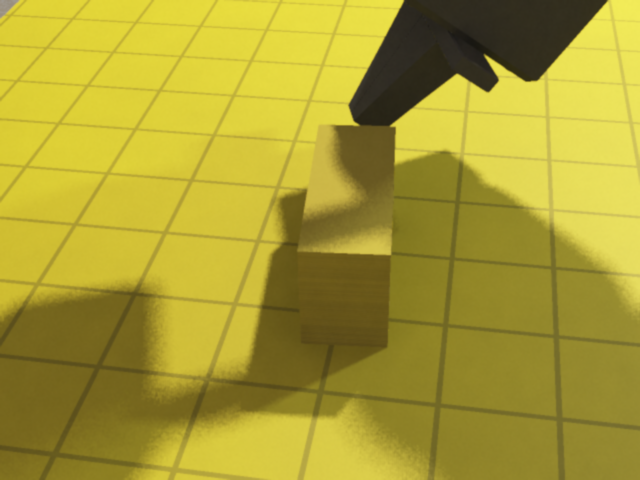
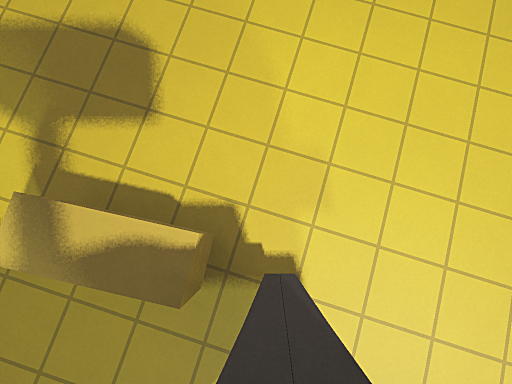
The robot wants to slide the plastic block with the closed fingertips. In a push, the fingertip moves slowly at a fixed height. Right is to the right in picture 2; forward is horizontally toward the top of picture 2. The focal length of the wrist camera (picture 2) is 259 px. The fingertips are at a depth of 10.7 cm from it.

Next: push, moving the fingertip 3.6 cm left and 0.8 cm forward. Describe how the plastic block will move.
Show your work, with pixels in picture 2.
The push goes from (279, 283) to (193, 263).
In picture 2, it goes mostly left.
The center of mass is at (119, 246).
The push's line passes through the center of mass.
Pushing left, through the center of mass, slides it with almost no turn.
Answer: It slides along with almost no turn.

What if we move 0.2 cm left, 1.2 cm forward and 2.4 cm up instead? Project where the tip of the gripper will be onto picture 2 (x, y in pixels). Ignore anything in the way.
(280, 257)

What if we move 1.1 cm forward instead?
(278, 255)

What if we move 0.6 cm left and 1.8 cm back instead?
(264, 329)

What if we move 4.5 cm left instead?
(170, 283)

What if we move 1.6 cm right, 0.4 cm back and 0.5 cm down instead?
(314, 291)

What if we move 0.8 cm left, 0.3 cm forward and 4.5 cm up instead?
(264, 301)
